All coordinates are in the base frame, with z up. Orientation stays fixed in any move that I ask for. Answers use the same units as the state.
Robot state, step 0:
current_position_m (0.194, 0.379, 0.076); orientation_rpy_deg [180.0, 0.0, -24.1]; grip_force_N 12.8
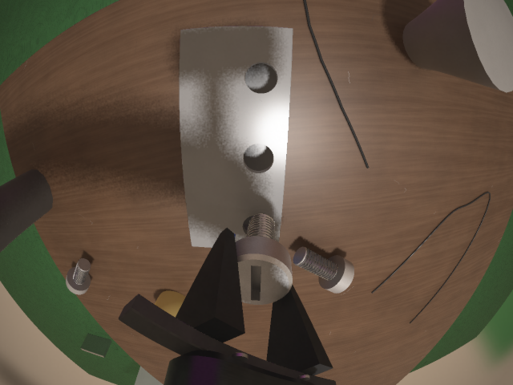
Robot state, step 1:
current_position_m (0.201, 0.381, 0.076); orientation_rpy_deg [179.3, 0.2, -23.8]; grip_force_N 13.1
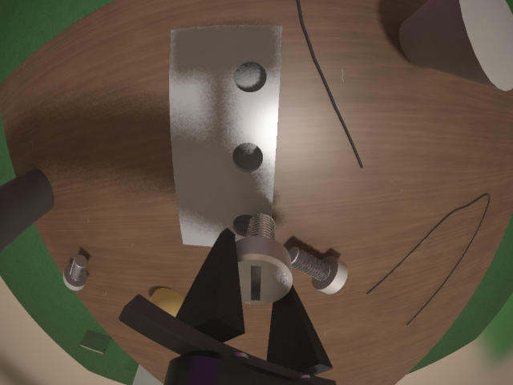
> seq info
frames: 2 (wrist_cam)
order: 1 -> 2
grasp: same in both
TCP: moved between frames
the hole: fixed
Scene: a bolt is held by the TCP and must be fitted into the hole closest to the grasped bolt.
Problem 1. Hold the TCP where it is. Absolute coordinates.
(0.201, 0.381, 0.076)

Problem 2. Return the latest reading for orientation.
[179.3, 0.2, -23.8]
